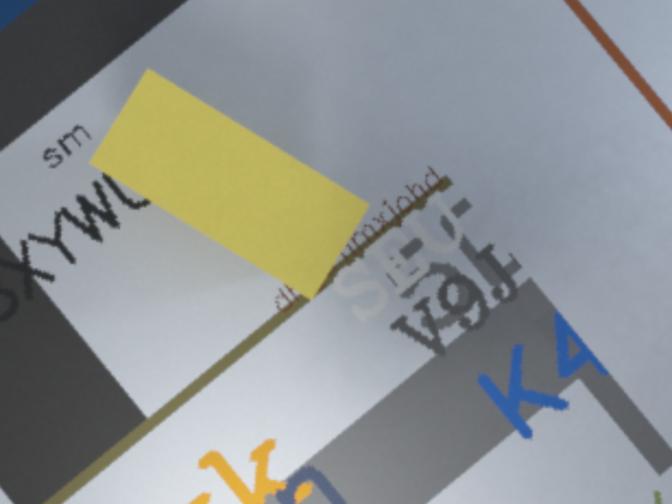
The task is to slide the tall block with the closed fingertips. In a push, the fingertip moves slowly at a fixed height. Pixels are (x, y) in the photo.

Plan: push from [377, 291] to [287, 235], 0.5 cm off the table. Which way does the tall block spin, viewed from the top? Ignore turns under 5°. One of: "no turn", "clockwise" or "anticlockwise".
no turn
